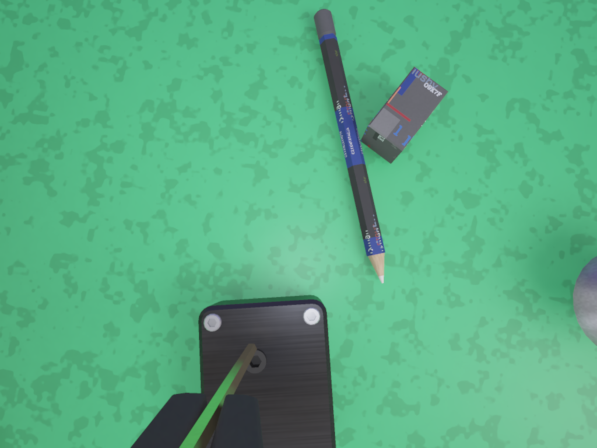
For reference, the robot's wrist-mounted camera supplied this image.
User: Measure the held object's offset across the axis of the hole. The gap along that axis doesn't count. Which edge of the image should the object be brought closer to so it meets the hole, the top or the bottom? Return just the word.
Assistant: bottom

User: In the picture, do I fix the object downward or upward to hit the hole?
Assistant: Fix it downward in the picture.

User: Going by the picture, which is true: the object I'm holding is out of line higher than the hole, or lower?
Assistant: higher
